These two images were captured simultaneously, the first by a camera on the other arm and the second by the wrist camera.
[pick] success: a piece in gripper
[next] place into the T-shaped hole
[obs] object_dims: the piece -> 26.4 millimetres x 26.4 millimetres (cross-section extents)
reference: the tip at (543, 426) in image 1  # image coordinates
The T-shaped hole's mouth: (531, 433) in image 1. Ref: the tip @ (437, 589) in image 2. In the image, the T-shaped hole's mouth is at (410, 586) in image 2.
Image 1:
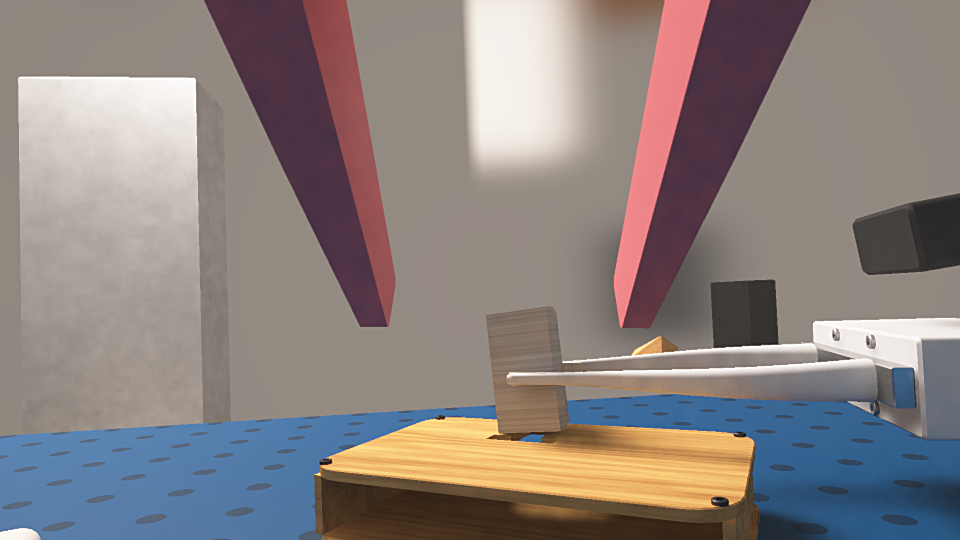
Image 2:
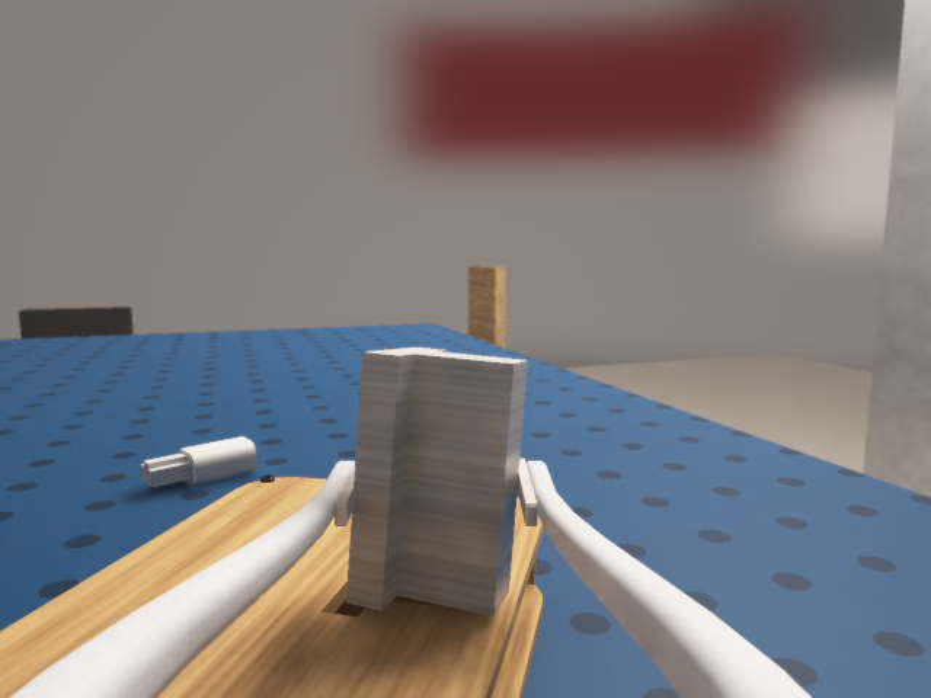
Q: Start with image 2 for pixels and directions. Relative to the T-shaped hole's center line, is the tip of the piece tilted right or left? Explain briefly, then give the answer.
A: Tip at (437, 589)
30 mm back along its center line: (448, 439)
If it were straight, that would be at (436, 442)
The difference has a component of 12.5 px right
At about 5.19 px/mm, that's 12.5 / 5.19 = 2.4 mm
Its back end leans asin(2.4 / 30) = 5° that way, so its tip points left
So: left
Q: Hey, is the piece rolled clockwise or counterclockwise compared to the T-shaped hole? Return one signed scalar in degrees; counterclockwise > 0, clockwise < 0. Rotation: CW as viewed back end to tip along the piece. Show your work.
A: Across its tip, its midline runs from (376, 577) to (501, 603)
Matched to the T-shaped hole, that would run from (374, 578) to (502, 601)
So it's rolled about 4° clockwise
So: -4
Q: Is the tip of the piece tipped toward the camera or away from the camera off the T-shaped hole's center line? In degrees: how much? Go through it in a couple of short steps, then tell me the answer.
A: If it were straight, the piece would be seen about 62° from end-on
It's seen about 67° from end-on
Its back end leans 67 - 62 = 5° away from the camera, so its tip points toward the camera
So: toward, 5°
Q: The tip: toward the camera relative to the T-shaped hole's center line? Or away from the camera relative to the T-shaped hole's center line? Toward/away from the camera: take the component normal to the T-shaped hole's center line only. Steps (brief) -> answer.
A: Image 2: tip at (437, 589), T-shaped hole at (410, 586)
Image 1: tip at (543, 426), T-shaped hole at (531, 433)
Let g be the gap along the axis, d the offset away from image 2's camera, and s the offset to the right in image 2
s ≈ 5.3 mm
In image 2 it looks -0.9 mm out along the axis: 0.89 g + 0.46 d - 0.01 s = -0.9
In image 1 it looks 4.8 mm across the axis (right is positive): -1.0 d + 0.08 s = 4.8
Solving: g = 1.3 mm, d = -4.4 mm
So: toward
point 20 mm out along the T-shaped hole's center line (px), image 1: (529, 382)
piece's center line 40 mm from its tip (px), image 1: (531, 327)
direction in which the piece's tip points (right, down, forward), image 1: [0.11, 0.99, -0.13]
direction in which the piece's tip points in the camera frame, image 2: [-0.08, 1.00, 0.06]
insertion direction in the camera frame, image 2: [0.00, 0.99, 0.15]
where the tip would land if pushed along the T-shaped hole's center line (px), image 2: (437, 596)
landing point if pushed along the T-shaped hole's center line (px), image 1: (543, 430)
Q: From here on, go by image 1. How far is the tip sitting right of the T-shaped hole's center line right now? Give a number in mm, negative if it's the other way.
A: 4.8
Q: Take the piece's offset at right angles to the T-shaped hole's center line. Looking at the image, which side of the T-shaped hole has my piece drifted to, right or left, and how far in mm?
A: Right, 4.8 mm
